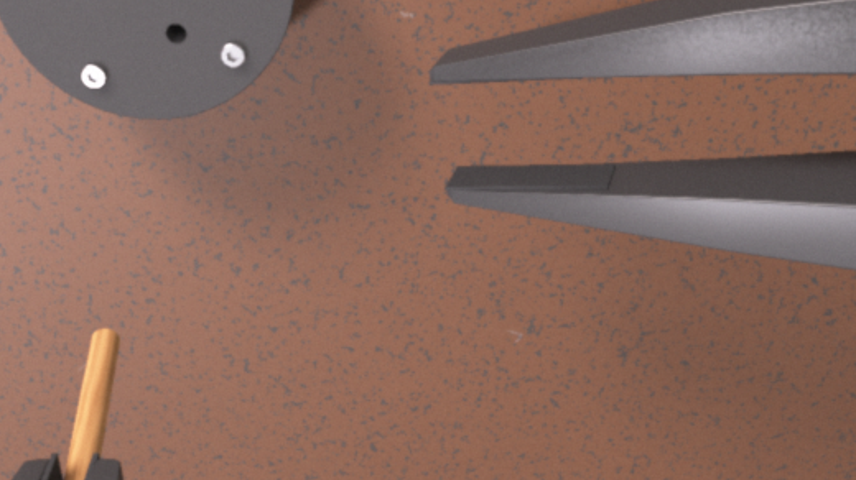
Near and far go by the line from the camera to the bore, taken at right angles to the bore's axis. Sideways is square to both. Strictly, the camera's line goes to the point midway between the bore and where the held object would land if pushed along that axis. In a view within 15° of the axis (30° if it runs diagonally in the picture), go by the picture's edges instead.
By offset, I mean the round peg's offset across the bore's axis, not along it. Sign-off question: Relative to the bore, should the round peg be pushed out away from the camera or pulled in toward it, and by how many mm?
In toward the camera, 18 mm
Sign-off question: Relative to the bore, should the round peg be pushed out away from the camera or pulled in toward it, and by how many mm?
In toward the camera, 18 mm
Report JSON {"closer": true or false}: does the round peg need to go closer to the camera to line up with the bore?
{"closer": true}
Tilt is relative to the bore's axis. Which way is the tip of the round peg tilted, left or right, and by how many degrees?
Left, 6 degrees
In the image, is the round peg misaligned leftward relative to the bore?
No
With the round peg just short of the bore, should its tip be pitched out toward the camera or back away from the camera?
Back away from the camera
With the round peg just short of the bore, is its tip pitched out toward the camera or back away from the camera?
Out toward the camera
